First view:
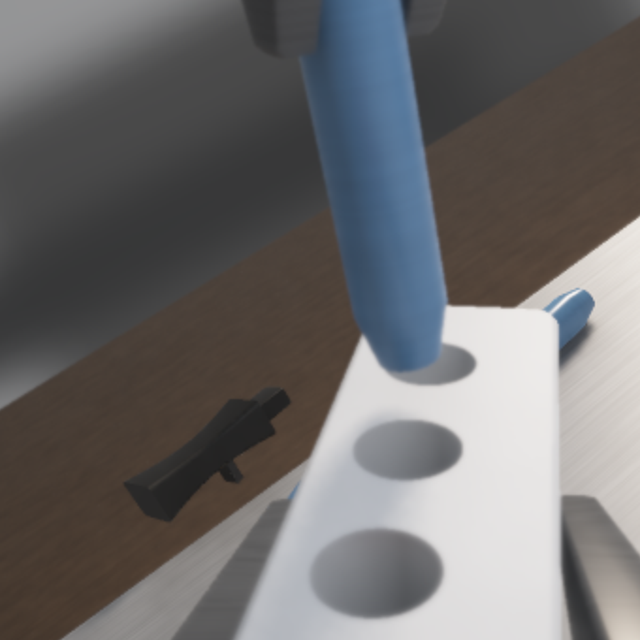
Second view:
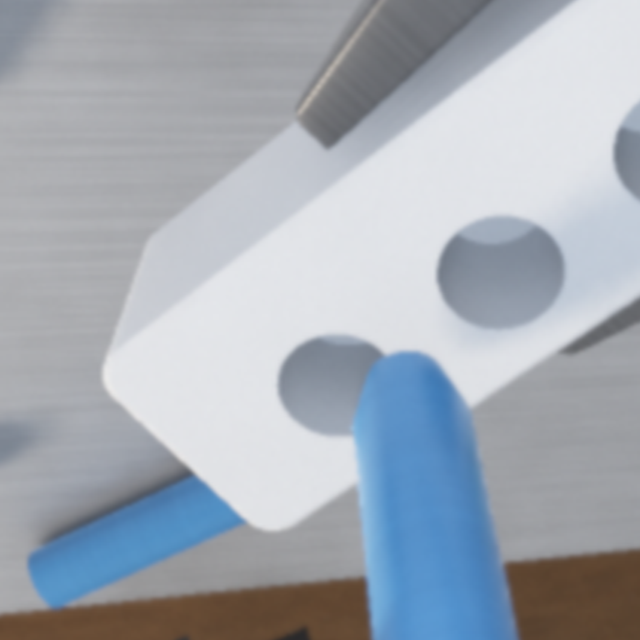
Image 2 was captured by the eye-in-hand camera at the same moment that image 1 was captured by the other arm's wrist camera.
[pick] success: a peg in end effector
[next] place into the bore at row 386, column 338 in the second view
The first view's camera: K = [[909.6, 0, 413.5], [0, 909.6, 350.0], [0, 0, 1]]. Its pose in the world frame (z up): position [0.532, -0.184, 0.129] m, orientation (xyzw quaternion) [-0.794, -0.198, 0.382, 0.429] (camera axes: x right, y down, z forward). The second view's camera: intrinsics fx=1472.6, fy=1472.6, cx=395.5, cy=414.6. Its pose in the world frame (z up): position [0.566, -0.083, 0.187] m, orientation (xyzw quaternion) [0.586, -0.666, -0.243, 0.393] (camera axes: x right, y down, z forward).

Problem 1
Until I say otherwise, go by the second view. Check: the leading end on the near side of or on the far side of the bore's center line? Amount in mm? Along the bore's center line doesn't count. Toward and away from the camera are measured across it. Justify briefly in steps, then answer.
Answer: The second view: leading end at [406, 382], bore at [338, 386]
The first view: leading end at [409, 356], bore at [429, 362]
Let g be the gap along the axis, d the offset away from the second view's camera, and s the offset to the right in the second view
s ≈ 8.5 mm
In the second view it looks -1.3 mm out along the axis: 0.53 g + 0.85 d - 0.04 s = -1.3
In the first view it looks 1.1 mm out along the axis: 0.88 g + 0.36 d - 0.3 s = 1.1
Solving: g = 6.2 mm, d = -5.0 mm
=> Near side, 5.0 mm
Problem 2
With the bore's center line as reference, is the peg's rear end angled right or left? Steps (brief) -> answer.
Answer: Leading end at [406, 382]
30 mm back along its center line: [432, 551]
If it were straight, that would be at [403, 532]
The difference has a component of 30.5 px right
At about 9.42 px/mm, that's 30.5 / 9.42 = 3.2 mm
Its rear end leans asin(3.2 / 30) = 6° that way, so its leading end points left
=> Right
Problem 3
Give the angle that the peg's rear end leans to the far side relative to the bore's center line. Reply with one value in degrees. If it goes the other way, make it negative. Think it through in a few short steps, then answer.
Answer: Leading end at [406, 382]
30 mm back along its center line: [432, 551]
If it were straight, that would be at [403, 532]
The difference has a component of 19.2 px to the far side
At about 7.46 px/mm, that's 19.2 / 7.46 = 2.6 mm
Its rear end leans asin(2.6 / 30) = 5° that way, so its leading end points to the near side
=> 5
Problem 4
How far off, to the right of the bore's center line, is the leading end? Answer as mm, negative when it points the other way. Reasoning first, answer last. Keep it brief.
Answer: Leading end at [406, 382], bore at [338, 386]
Gap along the axis ≈ 6.2 mm
Pushed straight in, it lands at [406, 356]
Its miss has a component of 66.9 px right
Scale that way ≈ 7.88 px/mm
Offset = 66.9 / 7.88 = 8.5 mm
=> 8.5
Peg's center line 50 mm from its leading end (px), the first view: [347, 19]
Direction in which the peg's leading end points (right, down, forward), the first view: [0.16, 0.88, 0.45]
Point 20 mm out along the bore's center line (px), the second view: [329, 477]
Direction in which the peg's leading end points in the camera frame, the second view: [-0.09, -0.62, 0.78]
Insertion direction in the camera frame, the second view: [0.02, -0.55, 0.84]
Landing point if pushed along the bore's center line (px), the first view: [410, 391]
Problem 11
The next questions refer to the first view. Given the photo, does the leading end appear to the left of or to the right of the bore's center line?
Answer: Left
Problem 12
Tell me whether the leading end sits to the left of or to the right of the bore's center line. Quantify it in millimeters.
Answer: Left, 3.3 mm
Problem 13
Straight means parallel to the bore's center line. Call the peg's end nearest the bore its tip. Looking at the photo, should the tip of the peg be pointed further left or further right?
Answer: It should be pointed further left.
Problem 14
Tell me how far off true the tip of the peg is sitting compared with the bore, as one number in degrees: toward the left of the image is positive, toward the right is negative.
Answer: -8°
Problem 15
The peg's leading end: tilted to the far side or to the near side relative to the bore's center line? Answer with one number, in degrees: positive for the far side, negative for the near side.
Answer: 0
